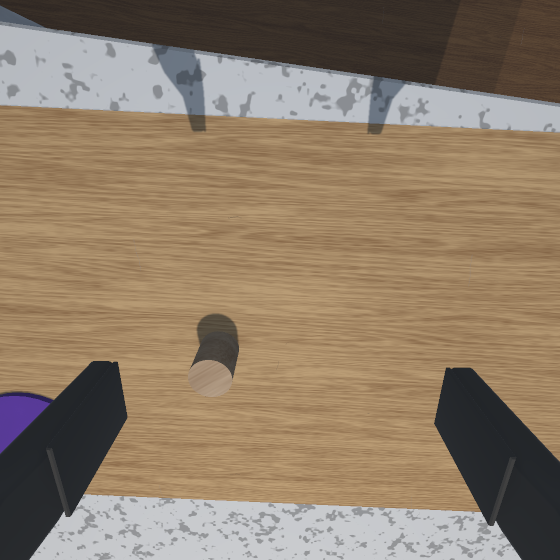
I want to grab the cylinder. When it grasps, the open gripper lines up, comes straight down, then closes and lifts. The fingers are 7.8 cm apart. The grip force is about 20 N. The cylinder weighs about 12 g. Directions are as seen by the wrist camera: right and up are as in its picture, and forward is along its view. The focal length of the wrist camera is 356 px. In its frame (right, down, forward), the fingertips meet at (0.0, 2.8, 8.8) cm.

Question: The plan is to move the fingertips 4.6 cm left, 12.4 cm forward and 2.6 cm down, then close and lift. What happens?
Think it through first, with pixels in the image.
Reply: Open fingertips: (137, 370) and (268, 372)
Their height above the table: 3.8 cm
Way in: clear.
Between the pads: nothing. They close 0.3 cm short of it.
Answer: The fingers miss it, and close on air.
